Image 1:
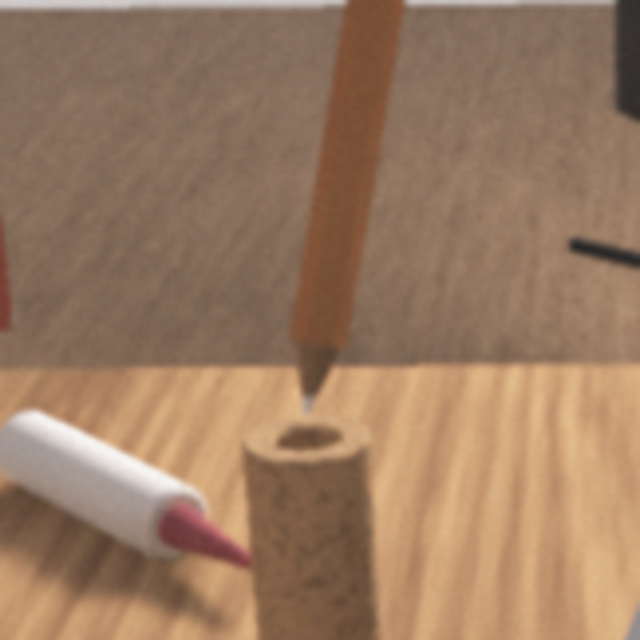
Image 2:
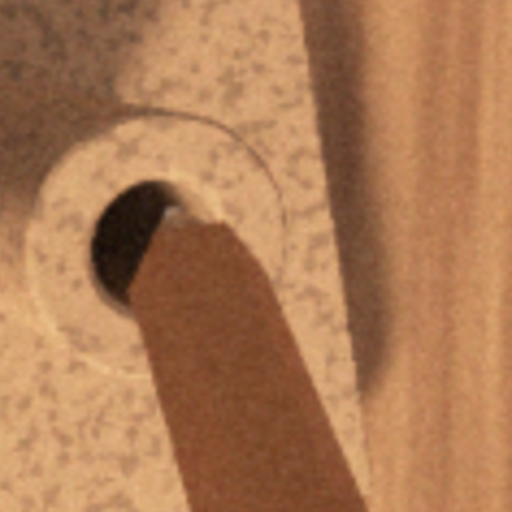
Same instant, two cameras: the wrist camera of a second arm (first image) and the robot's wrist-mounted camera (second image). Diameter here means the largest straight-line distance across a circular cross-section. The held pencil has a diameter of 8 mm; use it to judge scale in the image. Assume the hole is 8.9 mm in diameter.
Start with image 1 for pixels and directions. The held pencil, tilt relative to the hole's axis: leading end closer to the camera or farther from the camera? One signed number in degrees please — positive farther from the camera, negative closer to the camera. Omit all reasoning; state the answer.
-15
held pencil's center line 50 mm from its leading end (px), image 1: [367, 52]
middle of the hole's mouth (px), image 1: [306, 437]
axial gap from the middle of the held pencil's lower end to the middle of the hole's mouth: 5 mm
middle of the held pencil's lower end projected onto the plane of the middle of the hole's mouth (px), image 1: [308, 444]
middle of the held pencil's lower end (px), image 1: [305, 413]
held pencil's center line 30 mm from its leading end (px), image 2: [254, 445]
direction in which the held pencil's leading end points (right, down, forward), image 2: [0.04, -0.51, 0.86]
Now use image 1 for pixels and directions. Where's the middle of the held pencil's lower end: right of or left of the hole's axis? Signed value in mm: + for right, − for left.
0
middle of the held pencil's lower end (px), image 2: [172, 213]
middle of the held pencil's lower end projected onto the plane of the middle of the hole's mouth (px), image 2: [149, 206]
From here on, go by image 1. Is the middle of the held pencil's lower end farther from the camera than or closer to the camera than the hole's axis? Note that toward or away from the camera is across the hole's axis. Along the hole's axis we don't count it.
closer
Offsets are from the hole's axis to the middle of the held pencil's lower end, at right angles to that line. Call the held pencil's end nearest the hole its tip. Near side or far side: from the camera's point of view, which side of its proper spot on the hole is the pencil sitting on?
Near side
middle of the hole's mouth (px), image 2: [159, 247]
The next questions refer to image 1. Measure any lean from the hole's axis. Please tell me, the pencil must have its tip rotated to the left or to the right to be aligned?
To the right.
